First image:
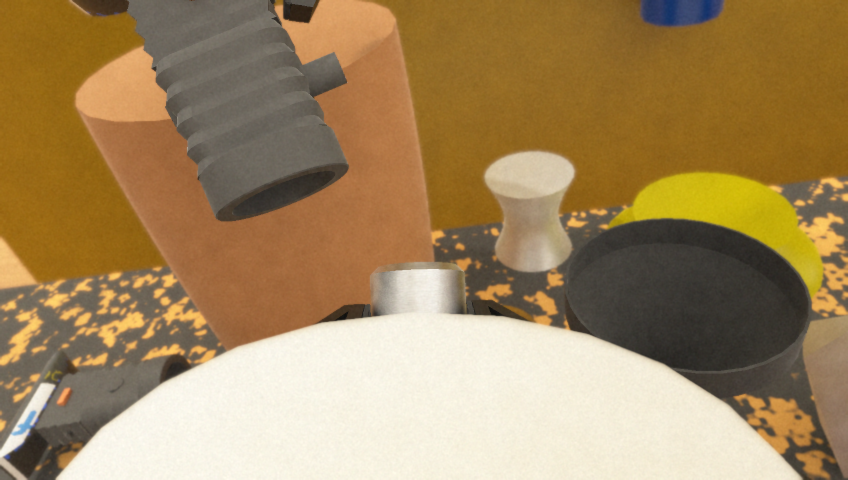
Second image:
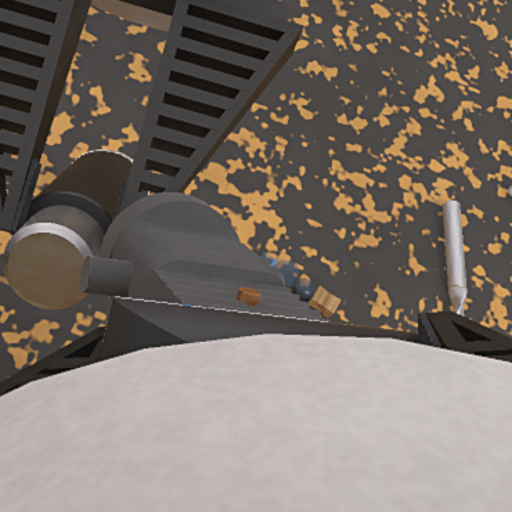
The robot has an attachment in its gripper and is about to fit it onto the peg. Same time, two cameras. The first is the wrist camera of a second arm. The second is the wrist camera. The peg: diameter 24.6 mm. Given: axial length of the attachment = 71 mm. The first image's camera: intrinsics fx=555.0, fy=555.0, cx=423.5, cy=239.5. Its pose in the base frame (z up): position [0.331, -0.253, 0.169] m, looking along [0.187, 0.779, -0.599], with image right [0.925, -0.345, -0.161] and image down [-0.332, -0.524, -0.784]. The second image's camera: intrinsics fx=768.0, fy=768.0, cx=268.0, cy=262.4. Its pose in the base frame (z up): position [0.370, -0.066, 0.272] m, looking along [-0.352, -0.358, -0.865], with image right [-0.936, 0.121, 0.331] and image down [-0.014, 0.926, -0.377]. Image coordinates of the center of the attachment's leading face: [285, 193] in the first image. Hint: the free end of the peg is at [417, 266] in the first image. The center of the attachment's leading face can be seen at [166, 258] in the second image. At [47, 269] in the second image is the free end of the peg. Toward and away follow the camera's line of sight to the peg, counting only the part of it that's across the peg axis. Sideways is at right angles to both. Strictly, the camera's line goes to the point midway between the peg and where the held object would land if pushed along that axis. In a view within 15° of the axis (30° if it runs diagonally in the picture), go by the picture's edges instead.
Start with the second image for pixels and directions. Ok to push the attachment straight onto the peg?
Not yet. Tilt the attachment's rear end 19° to the left and 13° away from the viewer, pivoting on its leading end. Move the attachment 2.4 cm to the left and 2.5 cm away from the viewer. Then slide it straight on.
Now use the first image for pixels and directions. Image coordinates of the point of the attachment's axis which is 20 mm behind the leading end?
[250, 115]
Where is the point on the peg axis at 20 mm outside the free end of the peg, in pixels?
[414, 191]
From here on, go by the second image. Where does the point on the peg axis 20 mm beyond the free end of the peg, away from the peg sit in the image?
[24, 298]
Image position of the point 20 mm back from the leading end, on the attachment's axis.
[191, 285]
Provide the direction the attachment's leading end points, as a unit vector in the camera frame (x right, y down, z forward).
[-0.39, -0.30, 0.87]
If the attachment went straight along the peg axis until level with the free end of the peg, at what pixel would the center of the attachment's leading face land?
[174, 237]
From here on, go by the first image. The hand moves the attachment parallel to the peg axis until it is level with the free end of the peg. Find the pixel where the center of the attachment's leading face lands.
[284, 262]
